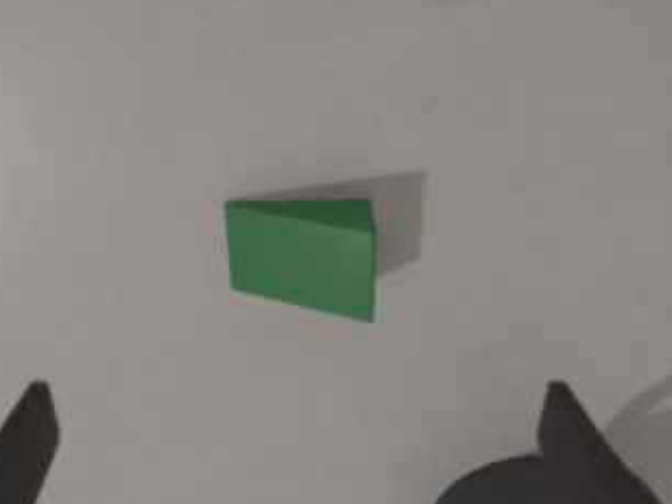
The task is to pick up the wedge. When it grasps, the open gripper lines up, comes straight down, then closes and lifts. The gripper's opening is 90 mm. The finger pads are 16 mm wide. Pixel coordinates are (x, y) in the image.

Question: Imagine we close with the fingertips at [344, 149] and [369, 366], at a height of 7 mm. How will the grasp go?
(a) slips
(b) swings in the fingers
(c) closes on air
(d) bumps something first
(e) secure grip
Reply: e
